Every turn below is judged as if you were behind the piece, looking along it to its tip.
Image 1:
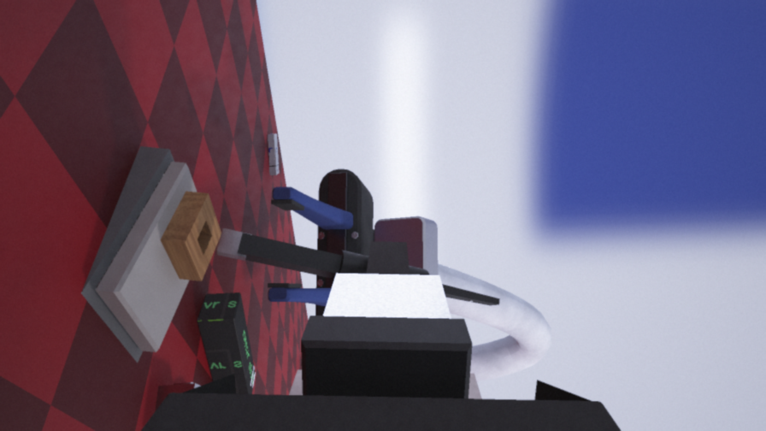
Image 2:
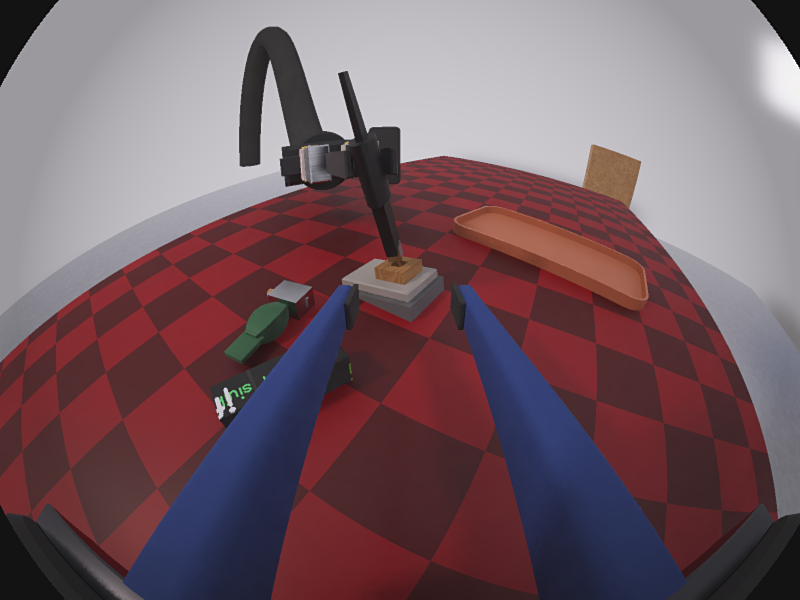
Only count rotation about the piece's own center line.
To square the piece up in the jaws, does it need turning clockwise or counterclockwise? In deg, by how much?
counterclockwise, 28 deg
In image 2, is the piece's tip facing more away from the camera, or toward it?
away
